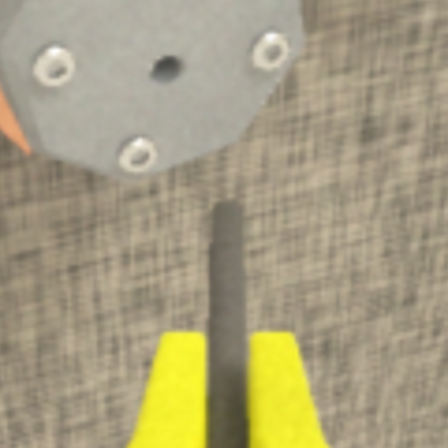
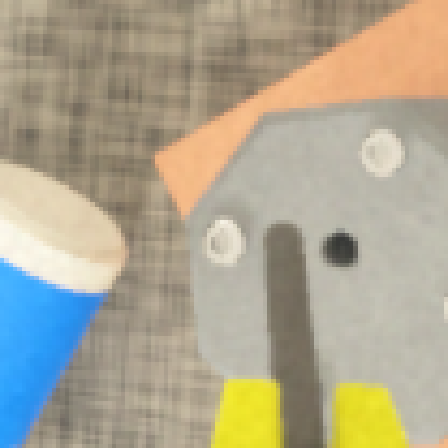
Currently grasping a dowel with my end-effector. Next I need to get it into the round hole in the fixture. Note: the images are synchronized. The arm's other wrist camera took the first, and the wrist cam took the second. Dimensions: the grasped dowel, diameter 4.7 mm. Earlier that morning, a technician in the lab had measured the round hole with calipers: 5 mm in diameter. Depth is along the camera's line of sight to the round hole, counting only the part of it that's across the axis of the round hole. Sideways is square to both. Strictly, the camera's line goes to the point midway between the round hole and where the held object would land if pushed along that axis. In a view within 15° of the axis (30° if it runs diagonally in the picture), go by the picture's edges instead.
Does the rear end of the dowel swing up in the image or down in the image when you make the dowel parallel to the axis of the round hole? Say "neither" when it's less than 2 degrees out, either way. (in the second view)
Up
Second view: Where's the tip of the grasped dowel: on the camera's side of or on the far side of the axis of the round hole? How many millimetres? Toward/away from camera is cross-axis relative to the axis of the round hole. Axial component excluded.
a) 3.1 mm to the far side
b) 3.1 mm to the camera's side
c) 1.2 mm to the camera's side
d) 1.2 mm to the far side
b
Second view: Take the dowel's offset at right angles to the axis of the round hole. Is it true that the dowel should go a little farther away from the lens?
Yes
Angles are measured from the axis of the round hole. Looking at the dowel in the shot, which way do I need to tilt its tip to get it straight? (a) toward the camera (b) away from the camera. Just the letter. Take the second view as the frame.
a
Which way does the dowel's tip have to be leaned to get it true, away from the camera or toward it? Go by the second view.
Toward
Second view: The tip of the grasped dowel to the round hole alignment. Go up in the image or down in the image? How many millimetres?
Down, 2.9 mm
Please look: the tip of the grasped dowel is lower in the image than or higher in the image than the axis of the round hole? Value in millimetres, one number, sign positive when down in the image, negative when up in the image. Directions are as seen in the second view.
-2.9
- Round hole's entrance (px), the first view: (167, 71)
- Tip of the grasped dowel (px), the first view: (227, 213)
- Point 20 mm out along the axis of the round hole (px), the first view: (216, 148)
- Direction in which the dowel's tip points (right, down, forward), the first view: [0.00, -0.54, 0.84]
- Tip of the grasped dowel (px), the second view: (283, 238)
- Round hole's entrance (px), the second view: (339, 249)
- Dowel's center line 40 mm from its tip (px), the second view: (296, 401)
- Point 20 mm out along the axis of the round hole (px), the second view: (291, 261)
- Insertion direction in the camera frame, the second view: [0.40, 0.08, 0.91]
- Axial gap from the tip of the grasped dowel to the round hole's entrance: 29.7 mm
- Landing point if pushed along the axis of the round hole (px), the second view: (356, 223)
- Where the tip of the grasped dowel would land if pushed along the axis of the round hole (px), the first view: (154, 95)
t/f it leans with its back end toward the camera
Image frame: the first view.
true
